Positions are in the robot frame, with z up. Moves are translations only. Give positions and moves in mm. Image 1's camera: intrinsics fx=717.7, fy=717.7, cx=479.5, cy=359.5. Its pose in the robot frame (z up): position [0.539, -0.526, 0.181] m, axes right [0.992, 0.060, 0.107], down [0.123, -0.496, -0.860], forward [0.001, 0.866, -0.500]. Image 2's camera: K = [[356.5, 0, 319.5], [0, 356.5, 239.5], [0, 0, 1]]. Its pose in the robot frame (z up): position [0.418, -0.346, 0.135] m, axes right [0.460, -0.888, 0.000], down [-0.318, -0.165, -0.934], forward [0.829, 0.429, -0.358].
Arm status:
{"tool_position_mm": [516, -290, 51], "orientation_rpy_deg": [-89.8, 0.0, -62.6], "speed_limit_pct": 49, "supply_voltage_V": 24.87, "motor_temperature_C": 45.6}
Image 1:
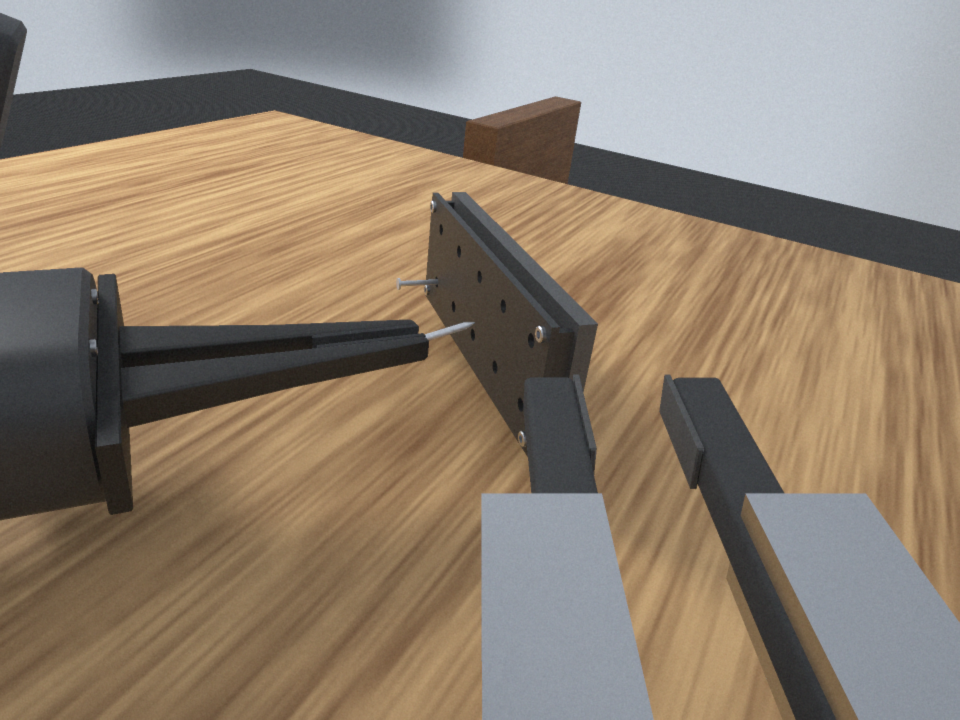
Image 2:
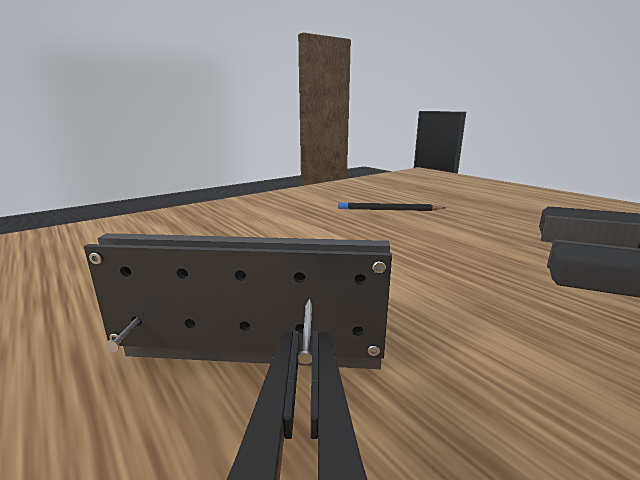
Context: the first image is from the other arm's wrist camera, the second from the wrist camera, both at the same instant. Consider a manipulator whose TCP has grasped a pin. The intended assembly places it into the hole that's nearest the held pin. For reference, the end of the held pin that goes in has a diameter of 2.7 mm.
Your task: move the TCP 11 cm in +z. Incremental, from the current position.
[0, 0, 110]
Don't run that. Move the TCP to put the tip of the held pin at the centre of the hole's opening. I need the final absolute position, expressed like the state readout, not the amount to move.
[526, -279, 54]
